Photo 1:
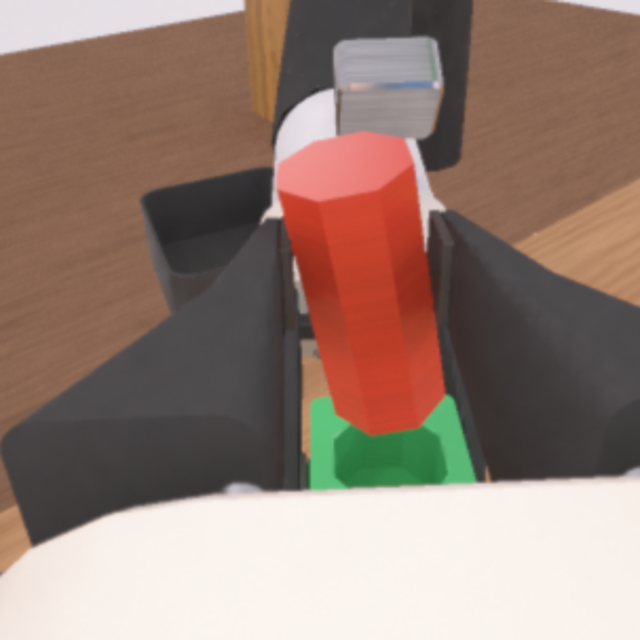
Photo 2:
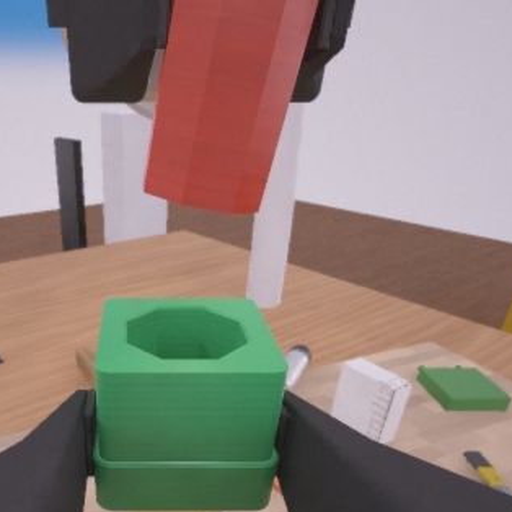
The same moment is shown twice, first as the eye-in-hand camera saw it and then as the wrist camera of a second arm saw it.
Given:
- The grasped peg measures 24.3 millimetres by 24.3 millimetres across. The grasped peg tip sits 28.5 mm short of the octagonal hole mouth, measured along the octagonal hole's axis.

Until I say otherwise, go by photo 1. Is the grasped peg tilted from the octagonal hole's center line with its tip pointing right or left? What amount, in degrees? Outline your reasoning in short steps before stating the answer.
Tip at (386, 388)
50 mm back along its center line: (349, 198)
If it were straight, that would be at (394, 191)
The difference has a component of 43.8 px left
At about 5.38 px/mm, that's 43.8 / 5.38 = 8.1 mm
Its rear end leans asin(8.1 / 50) = 9° that way, so its tip points right
Answer: Right, 9°
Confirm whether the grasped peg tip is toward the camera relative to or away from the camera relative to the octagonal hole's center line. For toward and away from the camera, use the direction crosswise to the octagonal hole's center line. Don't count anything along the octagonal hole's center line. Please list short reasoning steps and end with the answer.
Photo 1: tip at (386, 388), octagonal hole at (389, 454)
Photo 2: tip at (198, 198), octagonal hole at (184, 329)
Let g be the gap along the axis, d the offset away from photo 1's camera, and s the offset to the right in photo 1
s ≈ -1.2 mm
In photo 1 it looks 13.9 mm out along the axis: 0.64 g + 0.77 d = 13.9
In photo 2 it looks 28.1 mm out along the axis: 0.91 g - 0.42 d + 0.02 s = 28.1
Solving: g = 28.4 mm, d = -5.5 mm
Answer: Toward
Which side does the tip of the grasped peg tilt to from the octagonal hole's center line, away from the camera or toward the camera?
Away
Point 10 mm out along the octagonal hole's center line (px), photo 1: (390, 427)
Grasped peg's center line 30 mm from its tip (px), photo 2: (236, 26)
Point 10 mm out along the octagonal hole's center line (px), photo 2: (187, 289)
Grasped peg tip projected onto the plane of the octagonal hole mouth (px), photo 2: (191, 320)
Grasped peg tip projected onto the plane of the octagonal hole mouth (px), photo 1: (383, 472)
